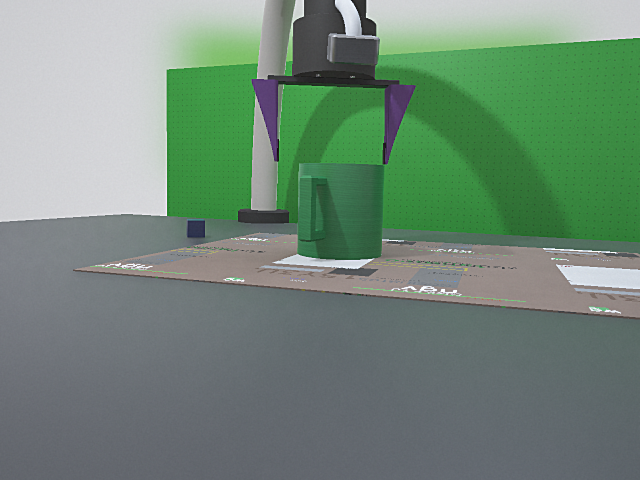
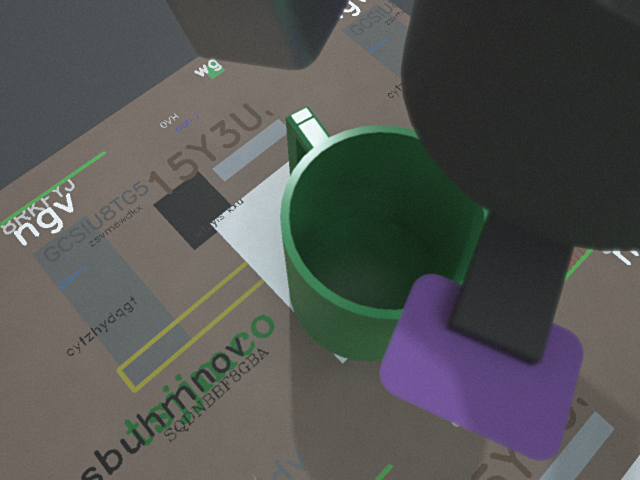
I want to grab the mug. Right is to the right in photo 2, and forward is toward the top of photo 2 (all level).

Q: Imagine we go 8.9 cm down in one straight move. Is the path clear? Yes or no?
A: No
